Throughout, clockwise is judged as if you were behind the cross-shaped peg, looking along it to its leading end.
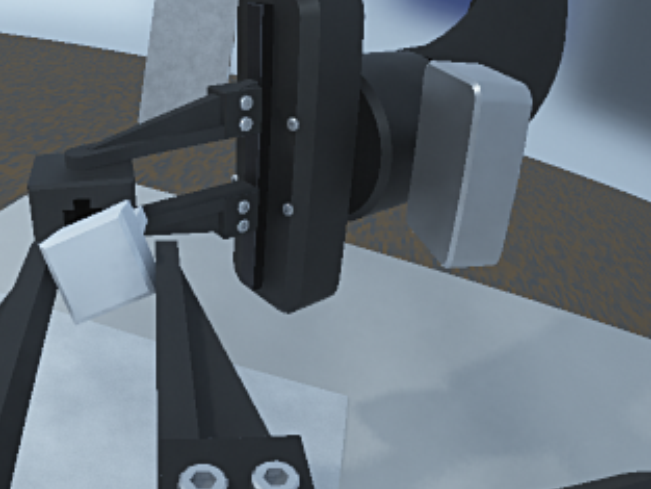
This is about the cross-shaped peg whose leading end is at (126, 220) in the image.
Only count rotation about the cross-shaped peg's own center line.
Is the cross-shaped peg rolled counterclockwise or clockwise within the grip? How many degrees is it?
counterclockwise, 22°
